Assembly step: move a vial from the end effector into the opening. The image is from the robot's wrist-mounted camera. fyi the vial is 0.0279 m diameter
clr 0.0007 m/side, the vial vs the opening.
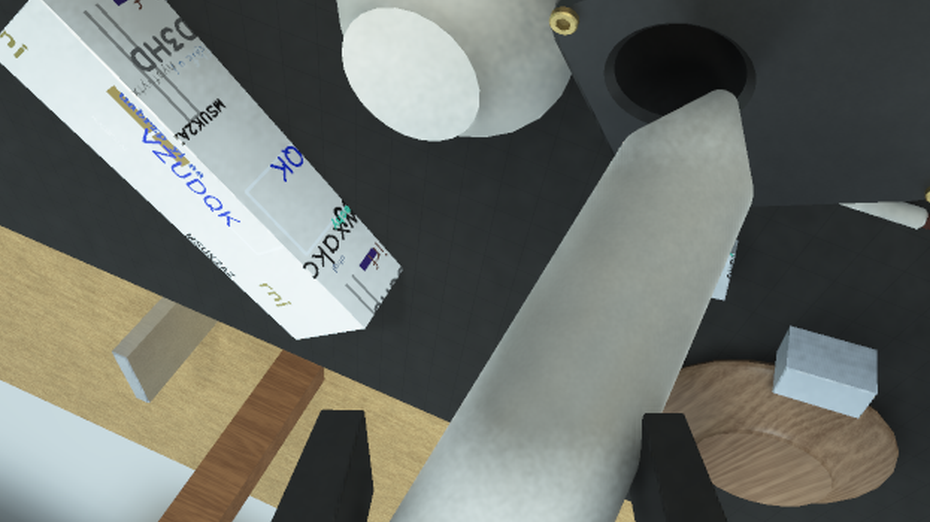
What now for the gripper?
Tilt the vial's rear end 13° right and 7° to the far side, pivoting on its leading end. Move the vial 10 mm left and 1 mm to the near side. Then push it straight in.

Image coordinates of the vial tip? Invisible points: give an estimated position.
(722, 102)

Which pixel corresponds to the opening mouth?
(677, 81)

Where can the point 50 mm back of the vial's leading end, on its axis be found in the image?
(634, 271)

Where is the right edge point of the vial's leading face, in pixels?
(738, 106)

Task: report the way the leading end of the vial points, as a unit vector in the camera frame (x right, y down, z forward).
[0.47, -0.71, 0.53]

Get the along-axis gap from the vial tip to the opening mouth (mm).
4 mm

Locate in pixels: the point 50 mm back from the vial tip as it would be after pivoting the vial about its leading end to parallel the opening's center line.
(695, 307)

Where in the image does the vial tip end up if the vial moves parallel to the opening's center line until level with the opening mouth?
(724, 90)
